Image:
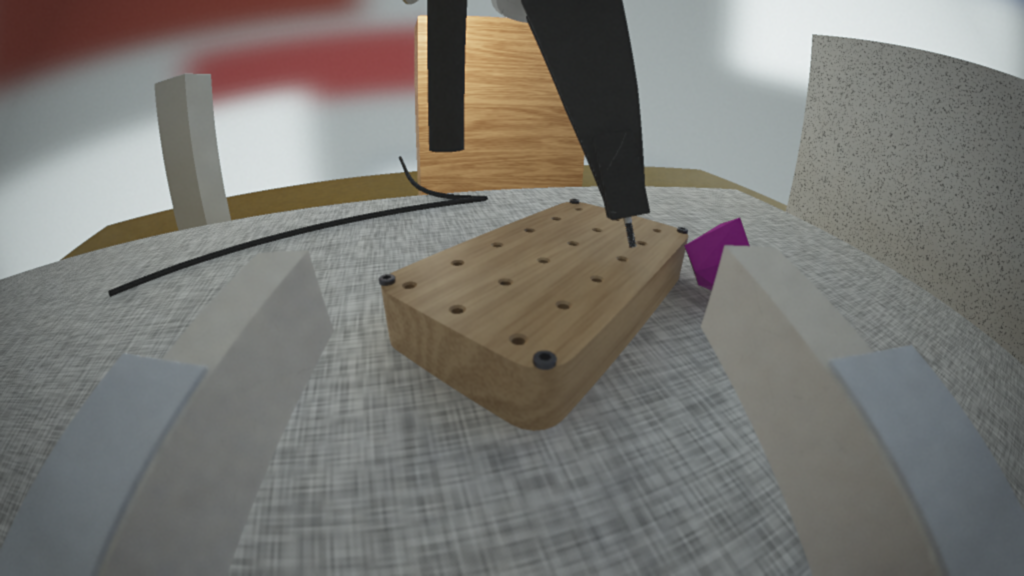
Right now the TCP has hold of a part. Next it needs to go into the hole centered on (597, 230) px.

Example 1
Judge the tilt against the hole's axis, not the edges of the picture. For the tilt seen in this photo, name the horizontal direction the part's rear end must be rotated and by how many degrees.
Right, 19°
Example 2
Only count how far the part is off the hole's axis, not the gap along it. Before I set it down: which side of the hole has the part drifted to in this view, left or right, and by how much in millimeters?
Right, 19.2 millimeters
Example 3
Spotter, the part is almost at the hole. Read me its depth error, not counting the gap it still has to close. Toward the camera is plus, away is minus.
+31.5 mm
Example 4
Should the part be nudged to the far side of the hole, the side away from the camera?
Yes
